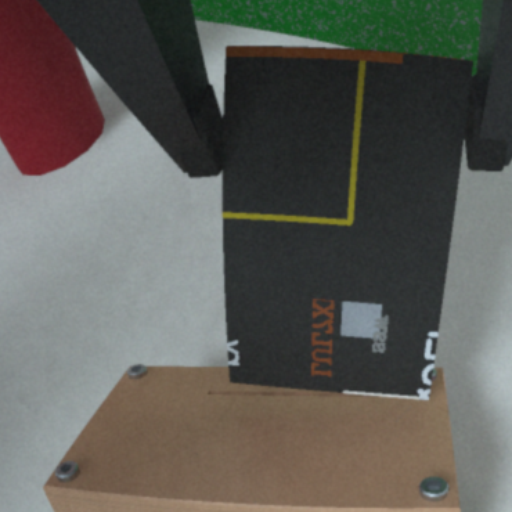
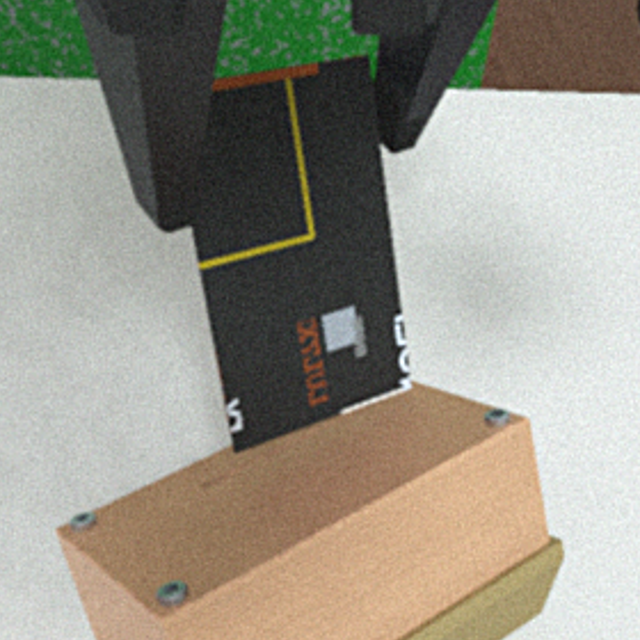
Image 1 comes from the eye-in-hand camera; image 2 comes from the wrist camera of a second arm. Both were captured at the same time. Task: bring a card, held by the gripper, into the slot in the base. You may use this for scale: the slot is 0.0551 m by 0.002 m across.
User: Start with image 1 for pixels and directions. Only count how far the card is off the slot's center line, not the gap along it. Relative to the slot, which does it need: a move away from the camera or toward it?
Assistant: away
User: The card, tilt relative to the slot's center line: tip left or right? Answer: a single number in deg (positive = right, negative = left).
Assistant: -5
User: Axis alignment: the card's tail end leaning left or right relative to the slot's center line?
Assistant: right
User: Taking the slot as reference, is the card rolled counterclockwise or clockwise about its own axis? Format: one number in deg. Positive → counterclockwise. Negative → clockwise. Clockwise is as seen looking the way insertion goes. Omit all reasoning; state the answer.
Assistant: 0
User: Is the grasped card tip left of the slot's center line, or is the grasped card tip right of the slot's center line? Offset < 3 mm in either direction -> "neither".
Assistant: right
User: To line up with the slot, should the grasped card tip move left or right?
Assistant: left
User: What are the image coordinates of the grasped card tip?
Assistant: (327, 391)
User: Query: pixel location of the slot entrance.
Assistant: (301, 393)
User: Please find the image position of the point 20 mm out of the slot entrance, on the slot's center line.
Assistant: (295, 329)
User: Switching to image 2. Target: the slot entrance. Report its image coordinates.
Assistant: (296, 440)
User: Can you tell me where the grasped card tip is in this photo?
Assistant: (327, 419)
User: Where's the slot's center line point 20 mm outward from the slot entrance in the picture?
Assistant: (277, 369)
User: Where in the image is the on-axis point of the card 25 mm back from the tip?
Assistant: (312, 325)
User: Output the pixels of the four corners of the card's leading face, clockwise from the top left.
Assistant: (239, 451), (405, 389), (407, 389), (240, 452)
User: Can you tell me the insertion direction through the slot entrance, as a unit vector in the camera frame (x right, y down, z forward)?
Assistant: [0.20, 0.90, 0.38]
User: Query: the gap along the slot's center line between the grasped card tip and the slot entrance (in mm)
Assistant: 3.6
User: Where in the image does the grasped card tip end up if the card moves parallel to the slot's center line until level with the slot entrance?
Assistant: (330, 431)
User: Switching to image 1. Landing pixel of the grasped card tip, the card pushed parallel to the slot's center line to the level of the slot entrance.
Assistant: (328, 402)
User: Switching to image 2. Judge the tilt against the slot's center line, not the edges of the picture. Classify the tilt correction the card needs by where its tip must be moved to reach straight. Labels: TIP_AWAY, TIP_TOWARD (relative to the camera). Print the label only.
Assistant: TIP_AWAY
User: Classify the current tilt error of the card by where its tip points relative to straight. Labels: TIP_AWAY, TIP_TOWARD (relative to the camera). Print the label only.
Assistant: TIP_TOWARD
